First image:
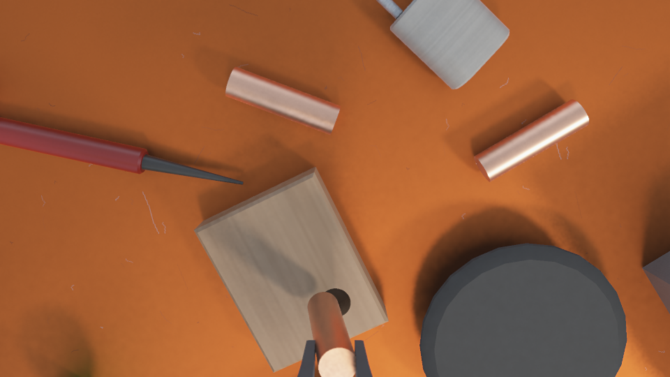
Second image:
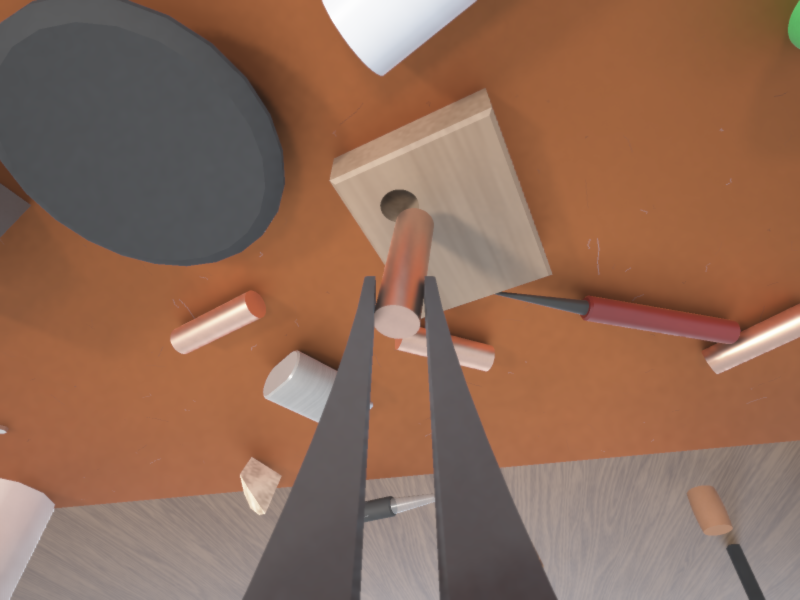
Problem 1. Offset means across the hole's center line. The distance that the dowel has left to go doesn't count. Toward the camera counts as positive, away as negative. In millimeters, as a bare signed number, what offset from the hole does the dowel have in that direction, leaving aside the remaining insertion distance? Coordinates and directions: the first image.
1.9
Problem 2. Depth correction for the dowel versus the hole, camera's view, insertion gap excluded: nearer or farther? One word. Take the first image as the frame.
farther
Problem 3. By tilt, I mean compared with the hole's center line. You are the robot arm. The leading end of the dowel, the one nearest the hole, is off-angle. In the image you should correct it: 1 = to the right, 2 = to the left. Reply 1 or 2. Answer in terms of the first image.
1
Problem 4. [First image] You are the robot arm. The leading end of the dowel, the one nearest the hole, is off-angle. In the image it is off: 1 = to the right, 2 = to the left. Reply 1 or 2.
2
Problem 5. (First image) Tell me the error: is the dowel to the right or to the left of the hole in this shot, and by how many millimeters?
To the left, 5.4 millimeters
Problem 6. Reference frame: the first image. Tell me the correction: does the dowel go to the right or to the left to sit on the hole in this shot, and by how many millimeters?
To the right, 5.4 millimeters
